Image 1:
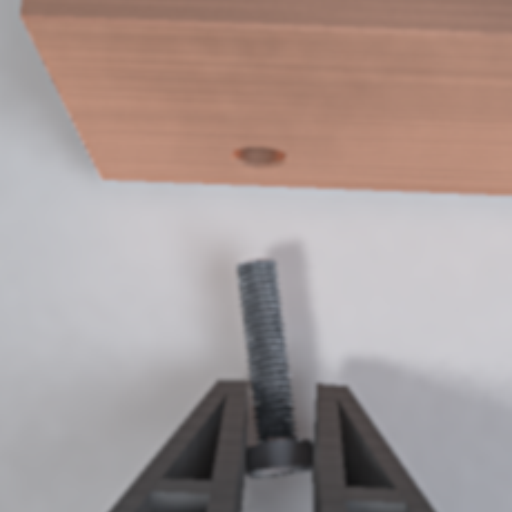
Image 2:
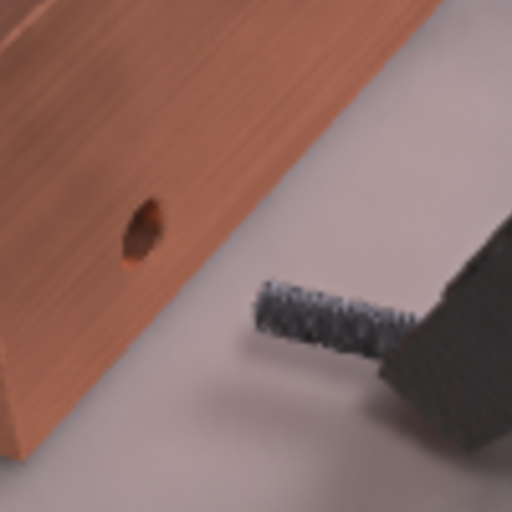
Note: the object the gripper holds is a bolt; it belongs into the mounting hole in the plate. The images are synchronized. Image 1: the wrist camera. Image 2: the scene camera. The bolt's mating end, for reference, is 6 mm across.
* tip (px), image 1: (256, 263)
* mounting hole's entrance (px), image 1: (259, 157)
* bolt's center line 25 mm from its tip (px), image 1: (277, 444)
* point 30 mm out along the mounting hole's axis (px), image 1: (248, 371)
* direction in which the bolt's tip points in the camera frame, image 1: [-0.12, -0.95, 0.29]
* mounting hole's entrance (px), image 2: (145, 234)
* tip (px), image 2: (262, 305)
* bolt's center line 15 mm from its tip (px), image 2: (394, 337)
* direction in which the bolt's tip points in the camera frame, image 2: [-0.96, -0.22, 0.17]
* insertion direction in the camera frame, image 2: [-0.90, -0.33, 0.28]
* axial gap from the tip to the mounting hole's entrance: 1.42 cm
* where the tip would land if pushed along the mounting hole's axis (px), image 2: (150, 262)
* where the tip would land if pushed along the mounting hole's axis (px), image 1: (260, 168)
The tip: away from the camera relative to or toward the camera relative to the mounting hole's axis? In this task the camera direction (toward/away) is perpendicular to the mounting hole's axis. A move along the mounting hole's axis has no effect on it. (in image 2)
away
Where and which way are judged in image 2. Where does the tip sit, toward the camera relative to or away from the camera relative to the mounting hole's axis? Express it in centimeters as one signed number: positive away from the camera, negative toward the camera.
+0.35
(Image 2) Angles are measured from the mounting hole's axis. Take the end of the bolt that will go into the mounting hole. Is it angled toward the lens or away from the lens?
Toward the lens
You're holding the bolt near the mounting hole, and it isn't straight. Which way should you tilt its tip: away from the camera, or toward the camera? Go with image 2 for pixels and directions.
away
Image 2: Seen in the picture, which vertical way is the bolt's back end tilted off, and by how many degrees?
Up, 7°
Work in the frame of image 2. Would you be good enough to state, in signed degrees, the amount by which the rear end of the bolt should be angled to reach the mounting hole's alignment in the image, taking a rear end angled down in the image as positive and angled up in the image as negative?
+7°
